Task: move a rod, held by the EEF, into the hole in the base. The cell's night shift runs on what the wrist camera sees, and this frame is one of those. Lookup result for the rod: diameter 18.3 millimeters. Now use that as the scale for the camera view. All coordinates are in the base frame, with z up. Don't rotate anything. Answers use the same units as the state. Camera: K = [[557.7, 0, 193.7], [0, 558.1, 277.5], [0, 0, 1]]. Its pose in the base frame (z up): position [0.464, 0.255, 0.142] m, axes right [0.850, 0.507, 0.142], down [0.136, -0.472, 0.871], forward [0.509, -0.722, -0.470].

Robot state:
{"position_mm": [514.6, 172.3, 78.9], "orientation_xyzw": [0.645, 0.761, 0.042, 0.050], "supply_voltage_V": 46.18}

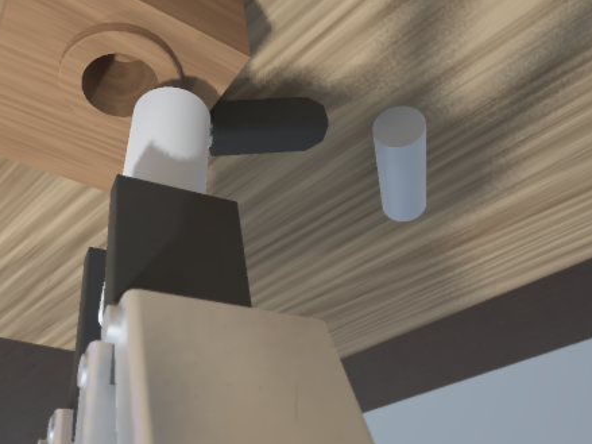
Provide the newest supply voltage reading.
46.18 V
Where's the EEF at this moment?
[514.6, 172.3, 78.9]
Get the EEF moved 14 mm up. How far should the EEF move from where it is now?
[0.0, 0.0, 14.0]
